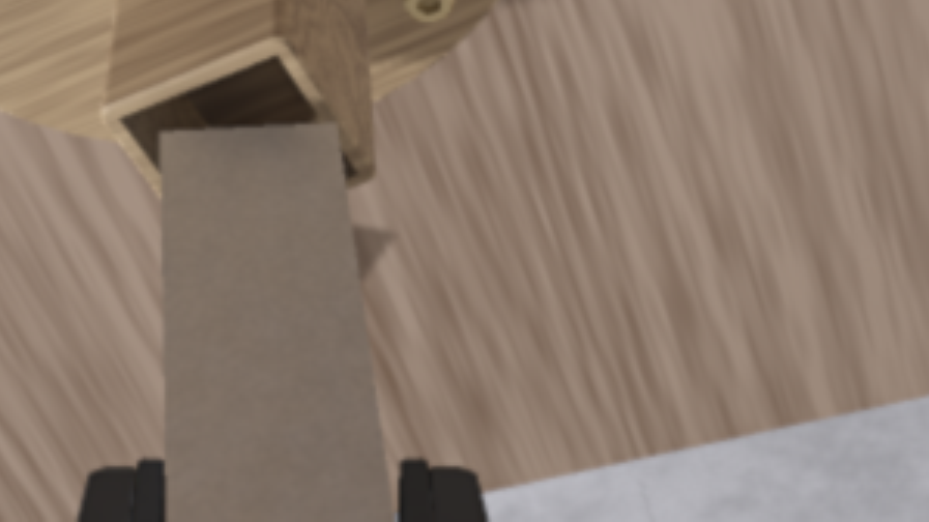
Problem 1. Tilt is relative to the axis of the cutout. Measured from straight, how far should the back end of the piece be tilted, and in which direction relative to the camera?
2°, away from the camera
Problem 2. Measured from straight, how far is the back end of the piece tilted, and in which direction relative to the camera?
2°, toward the camera
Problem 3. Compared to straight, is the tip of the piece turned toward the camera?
No
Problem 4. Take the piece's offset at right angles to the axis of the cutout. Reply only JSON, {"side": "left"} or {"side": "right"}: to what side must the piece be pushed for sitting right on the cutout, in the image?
{"side": "left"}
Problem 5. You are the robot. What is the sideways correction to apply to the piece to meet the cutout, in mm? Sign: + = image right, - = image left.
-1.0 mm
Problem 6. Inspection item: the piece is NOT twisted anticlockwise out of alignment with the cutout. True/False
True
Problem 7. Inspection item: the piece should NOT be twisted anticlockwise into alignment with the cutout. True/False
False
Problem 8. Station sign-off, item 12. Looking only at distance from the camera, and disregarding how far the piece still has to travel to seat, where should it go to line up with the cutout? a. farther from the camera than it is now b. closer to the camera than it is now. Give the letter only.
b
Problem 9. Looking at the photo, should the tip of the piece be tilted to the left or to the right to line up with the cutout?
To the right.
